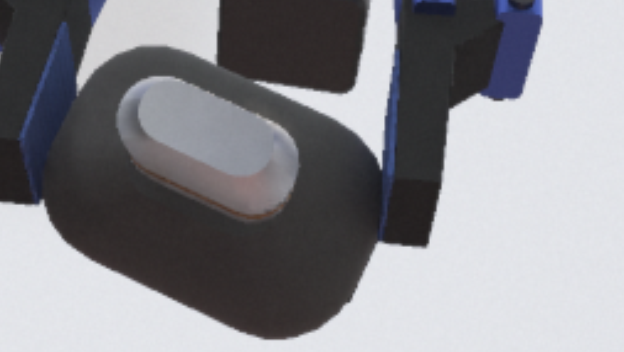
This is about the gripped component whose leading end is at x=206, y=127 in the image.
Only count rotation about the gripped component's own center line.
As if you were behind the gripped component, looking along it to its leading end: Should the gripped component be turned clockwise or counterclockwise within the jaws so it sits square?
clockwise
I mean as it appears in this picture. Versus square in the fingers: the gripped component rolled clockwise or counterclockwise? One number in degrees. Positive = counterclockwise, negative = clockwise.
-18.7
